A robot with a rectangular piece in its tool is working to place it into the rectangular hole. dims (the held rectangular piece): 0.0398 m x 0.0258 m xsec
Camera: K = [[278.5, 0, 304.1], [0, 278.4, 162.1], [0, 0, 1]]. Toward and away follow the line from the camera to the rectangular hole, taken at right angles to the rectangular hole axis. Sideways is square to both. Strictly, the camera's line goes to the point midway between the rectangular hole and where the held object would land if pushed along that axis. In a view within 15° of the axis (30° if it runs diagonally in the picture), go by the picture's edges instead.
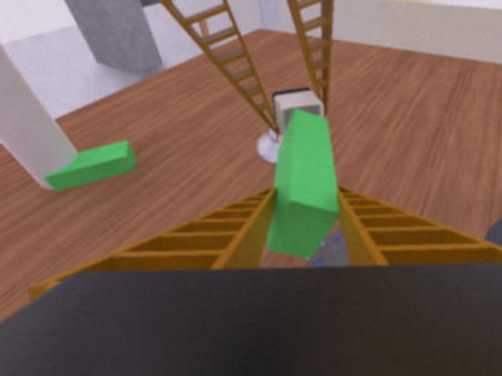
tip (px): (301, 135)
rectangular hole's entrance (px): (303, 132)
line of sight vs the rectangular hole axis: 33 degrees
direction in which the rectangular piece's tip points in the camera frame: [-0.01, -0.61, 0.80]
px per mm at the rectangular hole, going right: 1.2
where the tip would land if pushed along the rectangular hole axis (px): (297, 127)
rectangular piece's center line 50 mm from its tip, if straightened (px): (323, 172)
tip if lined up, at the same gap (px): (307, 139)

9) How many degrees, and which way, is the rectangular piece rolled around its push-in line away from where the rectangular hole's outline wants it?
22° clockwise.

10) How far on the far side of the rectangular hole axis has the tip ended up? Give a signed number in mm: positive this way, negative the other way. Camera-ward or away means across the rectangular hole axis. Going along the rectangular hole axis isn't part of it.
-6.7

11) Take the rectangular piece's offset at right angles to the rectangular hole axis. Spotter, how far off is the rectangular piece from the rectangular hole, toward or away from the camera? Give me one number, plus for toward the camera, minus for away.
+6.7 mm

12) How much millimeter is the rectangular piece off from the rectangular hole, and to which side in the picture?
2.3 mm to the left

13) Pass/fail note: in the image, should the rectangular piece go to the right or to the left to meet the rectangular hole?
To the right

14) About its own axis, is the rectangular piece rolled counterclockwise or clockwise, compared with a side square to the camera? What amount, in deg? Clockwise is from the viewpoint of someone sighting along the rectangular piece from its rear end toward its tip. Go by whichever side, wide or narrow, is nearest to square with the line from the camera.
clockwise, 20 degrees

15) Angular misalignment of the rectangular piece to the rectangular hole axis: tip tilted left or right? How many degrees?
right, 15 degrees

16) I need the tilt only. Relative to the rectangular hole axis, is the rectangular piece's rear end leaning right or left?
left

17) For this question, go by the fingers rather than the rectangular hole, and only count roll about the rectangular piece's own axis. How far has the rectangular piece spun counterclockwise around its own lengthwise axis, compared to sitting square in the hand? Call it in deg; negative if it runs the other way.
-22
